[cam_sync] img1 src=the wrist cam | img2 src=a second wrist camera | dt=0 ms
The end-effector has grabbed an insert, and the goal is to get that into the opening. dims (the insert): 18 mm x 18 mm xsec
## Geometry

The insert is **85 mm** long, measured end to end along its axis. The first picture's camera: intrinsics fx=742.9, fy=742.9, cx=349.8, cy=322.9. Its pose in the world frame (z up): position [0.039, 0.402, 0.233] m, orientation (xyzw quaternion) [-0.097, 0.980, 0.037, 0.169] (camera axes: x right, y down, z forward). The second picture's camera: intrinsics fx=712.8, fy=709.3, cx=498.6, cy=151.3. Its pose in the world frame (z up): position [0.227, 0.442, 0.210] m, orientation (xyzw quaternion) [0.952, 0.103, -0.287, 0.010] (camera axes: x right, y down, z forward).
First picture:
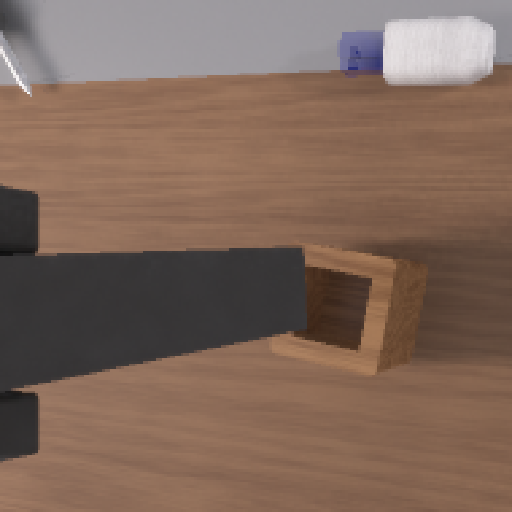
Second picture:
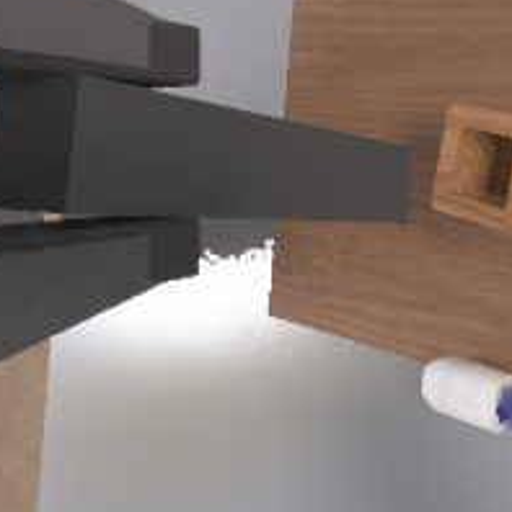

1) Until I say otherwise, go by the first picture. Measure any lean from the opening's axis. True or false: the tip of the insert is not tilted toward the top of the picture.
False

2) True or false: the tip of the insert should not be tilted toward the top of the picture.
True

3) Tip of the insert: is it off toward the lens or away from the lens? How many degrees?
Toward the lens, 10°

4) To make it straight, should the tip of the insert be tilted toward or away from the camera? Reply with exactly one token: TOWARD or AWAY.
AWAY

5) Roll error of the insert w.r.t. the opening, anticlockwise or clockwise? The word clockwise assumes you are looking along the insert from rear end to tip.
anticlockwise

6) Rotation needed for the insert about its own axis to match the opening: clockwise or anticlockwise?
clockwise

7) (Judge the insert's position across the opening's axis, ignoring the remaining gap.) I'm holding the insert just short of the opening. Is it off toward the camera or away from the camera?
It's off toward the camera.

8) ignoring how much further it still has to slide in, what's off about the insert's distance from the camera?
it's too close
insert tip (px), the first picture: (271, 288)
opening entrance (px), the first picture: (331, 307)
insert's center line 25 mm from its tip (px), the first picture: (195, 296)
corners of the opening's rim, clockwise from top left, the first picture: (304, 264), (372, 277), (359, 351), (291, 336)
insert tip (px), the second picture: (376, 184)
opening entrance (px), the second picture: (482, 166)
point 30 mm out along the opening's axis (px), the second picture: (415, 164)
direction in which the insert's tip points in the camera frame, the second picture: [0.39, 0.11, 0.92]
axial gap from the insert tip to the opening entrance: 41.8 mm
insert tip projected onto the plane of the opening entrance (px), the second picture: (476, 184)
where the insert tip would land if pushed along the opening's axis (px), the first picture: (338, 288)

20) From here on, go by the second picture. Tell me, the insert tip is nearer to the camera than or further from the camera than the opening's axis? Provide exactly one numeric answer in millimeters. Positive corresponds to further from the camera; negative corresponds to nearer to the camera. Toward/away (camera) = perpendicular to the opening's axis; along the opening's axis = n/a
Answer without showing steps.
2.1

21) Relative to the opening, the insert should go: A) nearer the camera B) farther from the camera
A
